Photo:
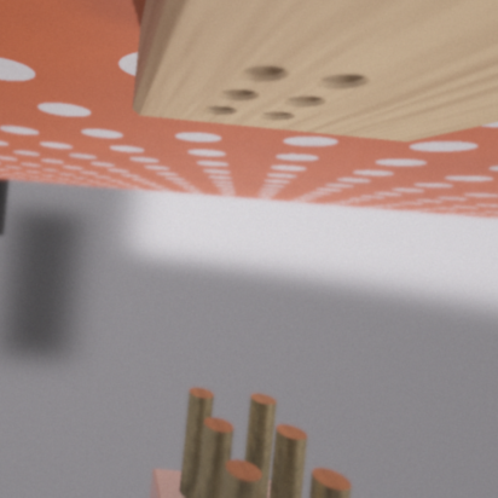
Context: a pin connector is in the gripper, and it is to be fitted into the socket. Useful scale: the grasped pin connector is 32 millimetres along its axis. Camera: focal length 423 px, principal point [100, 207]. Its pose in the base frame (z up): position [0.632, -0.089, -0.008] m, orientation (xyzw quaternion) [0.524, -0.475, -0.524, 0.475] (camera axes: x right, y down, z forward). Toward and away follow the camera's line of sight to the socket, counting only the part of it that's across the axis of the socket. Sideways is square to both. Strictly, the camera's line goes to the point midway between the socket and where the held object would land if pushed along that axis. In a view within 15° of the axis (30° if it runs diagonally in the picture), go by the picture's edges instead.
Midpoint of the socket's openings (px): [271, 98]
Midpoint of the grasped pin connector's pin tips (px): [255, 428]
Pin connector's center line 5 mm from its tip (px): [250, 473]
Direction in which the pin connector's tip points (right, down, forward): [0.10, -1.00, 0.00]
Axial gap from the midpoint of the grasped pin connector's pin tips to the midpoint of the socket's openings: 0.037 m
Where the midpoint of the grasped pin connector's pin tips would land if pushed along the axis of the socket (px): [288, 87]
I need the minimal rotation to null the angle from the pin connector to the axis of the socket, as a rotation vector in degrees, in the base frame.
[0, 0, 0]
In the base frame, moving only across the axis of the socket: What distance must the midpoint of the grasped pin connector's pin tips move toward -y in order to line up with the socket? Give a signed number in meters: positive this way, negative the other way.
0.000
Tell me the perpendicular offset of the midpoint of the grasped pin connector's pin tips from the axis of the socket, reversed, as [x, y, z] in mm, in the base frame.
[-4.6, 0.1, 0.0]
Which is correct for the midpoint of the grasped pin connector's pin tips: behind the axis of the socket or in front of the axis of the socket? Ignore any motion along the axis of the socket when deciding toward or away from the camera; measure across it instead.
In front
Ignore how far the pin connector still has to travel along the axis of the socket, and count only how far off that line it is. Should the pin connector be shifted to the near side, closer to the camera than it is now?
No
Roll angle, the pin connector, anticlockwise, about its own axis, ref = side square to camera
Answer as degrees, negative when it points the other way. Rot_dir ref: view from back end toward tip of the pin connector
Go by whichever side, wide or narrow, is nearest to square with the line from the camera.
-22
